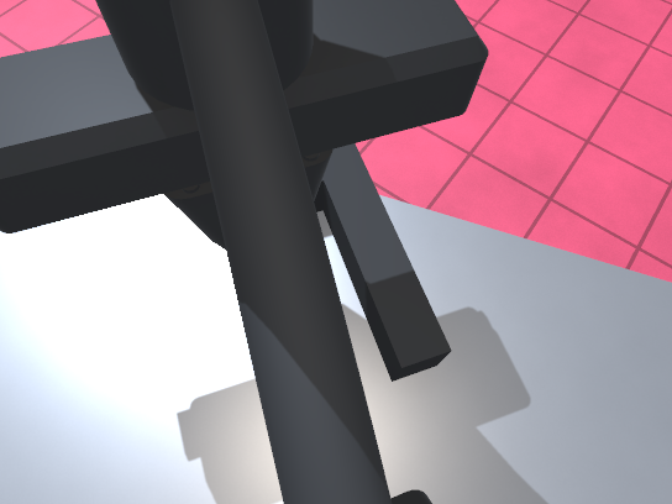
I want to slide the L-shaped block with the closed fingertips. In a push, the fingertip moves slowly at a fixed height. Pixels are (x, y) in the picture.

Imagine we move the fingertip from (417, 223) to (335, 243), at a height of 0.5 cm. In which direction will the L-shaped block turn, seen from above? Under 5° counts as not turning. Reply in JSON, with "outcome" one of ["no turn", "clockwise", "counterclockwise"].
{"outcome": "no turn"}
